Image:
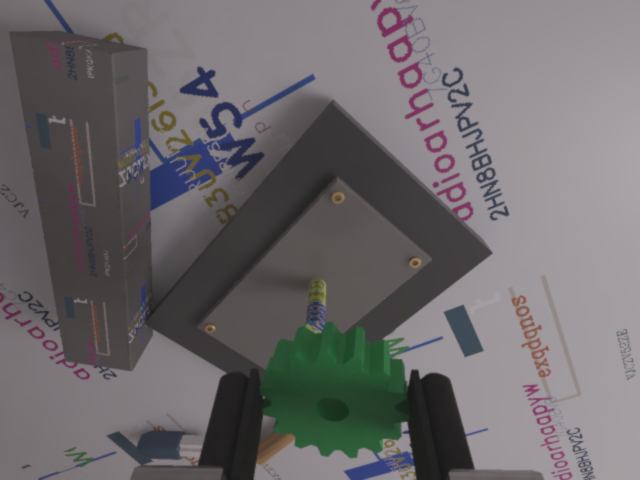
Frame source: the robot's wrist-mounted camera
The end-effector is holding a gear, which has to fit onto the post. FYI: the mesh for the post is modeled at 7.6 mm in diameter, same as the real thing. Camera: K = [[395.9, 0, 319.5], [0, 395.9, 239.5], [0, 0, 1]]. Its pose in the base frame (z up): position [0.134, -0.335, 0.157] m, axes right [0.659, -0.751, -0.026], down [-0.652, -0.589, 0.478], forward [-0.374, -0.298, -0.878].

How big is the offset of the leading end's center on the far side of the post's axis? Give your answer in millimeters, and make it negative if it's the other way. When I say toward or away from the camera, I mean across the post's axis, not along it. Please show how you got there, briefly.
Leading end at (336, 376), post at (315, 328)
Gap along the axis ≈ 32.3 mm
Pushed straight on, it lands at (335, 308)
Its miss has a component of 20.6 px to the near side
Scale that way ≈ 2.07 px/mm
Offset = 20.6 / 2.07 = 10.0 mm
=> -10.0
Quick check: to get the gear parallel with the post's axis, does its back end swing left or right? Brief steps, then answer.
Leading end at (336, 376)
10 mm back along its center line: (332, 404)
If it were straight, that would be at (337, 404)
The difference has a component of 4.2 px left
At about 3.6 px/mm, that's 4.2 / 3.6 = 1.2 mm
Its back end leans asin(1.2 / 10) = 7° that way, so its leading end points right
=> Right
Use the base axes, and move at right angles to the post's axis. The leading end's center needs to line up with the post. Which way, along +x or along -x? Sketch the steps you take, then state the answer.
Move right ≈ -7.6 mm, along [0.65, -0.76, 0.00]
Move to the far side ≈ 10.0 mm, along [-0.76, -0.65, 0.00]
x: -7.6 × 0.65 + 10.0 × -0.76 = -12.5 mm
=> -x
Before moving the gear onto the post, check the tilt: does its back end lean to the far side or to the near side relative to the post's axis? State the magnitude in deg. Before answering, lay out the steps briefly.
If it were straight, the gear would be seen about 48° from end-on
It's seen about 47° from end-on
Its back end leans 48 - 47 = 1° to the near side, so its leading end points to the far side
=> Near side, 1°
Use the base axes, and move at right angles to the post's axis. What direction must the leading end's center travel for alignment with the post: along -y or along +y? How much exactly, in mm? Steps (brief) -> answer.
Move right ≈ -7.6 mm, along [0.65, -0.76, 0.00]
Move to the far side ≈ 10.0 mm, along [-0.76, -0.65, 0.00]
y: -7.6 × -0.76 + 10.0 × -0.65 = -0.7 mm
=> -y, 0.7 mm
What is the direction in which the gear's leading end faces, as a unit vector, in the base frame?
[0.07, -0.10, -0.99]
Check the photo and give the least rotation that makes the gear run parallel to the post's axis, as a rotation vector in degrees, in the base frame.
[6, 4, 0]
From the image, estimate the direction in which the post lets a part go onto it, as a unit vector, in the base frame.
[0.00, 0.00, -1.00]
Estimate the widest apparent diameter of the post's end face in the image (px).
20 px
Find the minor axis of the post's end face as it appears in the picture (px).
15 px
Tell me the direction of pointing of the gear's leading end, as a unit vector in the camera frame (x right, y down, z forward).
[0.14, -0.46, 0.87]
